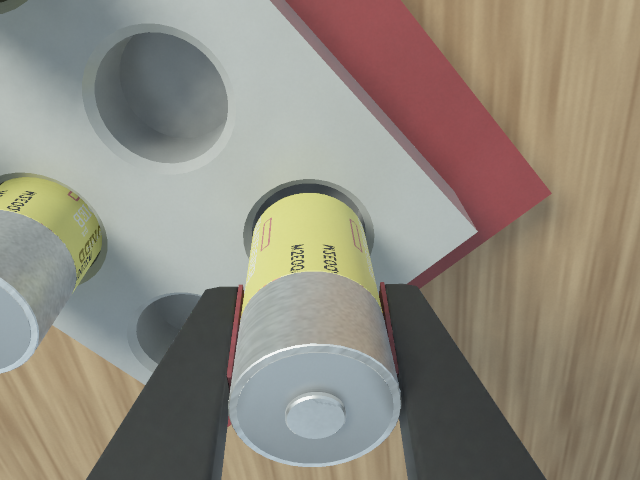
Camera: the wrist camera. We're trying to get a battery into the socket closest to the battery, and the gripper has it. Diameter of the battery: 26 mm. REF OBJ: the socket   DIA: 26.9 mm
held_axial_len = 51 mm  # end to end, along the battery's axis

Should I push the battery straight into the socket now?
Yes. It's lined up and straight, so guide it straight in.
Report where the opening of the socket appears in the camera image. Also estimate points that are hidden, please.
(308,239)
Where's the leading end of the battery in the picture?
(308,243)
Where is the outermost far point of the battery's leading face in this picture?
(309,289)
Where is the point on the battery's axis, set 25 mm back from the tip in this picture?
(311,309)
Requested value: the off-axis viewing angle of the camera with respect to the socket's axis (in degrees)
30
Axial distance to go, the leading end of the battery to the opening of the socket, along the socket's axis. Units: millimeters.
1.4 mm
